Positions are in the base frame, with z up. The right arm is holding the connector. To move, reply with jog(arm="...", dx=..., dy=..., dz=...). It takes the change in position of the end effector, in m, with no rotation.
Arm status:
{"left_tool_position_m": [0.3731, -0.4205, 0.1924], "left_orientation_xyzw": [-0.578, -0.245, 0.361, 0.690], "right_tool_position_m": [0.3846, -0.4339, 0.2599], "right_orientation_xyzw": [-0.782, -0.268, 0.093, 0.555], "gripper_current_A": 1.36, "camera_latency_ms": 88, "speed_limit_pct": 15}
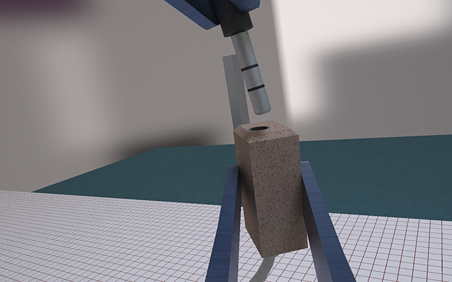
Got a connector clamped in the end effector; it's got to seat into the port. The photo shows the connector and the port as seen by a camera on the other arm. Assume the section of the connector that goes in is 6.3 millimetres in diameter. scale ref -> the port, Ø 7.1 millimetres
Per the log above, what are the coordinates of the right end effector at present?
[0.3846, -0.4339, 0.2599]
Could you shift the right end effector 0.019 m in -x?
jog(arm="right", dx=-0.0190, dy=0.0000, dz=0.0000)
